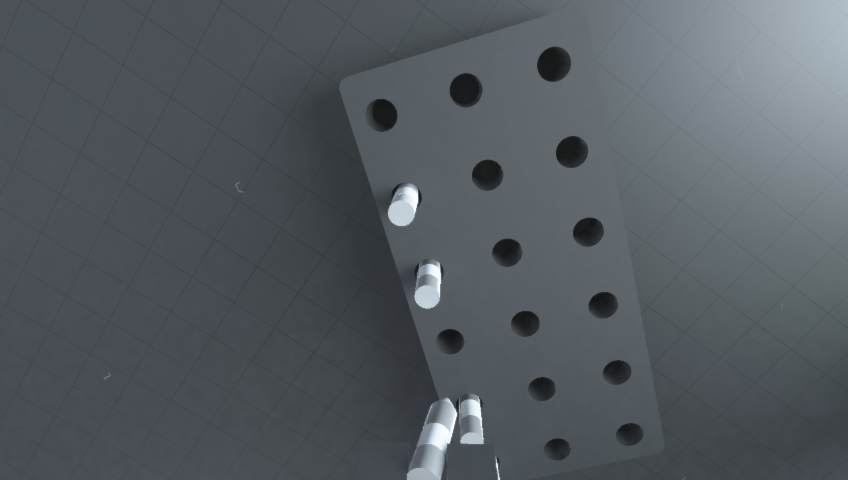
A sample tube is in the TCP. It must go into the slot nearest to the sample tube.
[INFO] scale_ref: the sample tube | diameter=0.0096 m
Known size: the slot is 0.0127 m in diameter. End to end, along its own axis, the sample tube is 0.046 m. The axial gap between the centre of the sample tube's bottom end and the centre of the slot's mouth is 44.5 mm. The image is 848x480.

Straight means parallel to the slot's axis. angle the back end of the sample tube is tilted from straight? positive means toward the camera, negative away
+6°

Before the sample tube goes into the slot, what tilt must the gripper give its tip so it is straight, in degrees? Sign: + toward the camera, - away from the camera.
+6°
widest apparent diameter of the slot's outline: 28 px
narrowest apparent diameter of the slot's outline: 25 px
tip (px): (446,400)

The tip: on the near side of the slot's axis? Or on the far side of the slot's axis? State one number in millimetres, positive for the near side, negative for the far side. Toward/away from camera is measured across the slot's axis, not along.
0.3
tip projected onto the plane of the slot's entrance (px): (446,341)

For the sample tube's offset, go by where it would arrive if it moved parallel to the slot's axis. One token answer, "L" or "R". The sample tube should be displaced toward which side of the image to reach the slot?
R
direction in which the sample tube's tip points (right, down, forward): [0.19, -0.21, 0.96]
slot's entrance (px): (450,341)
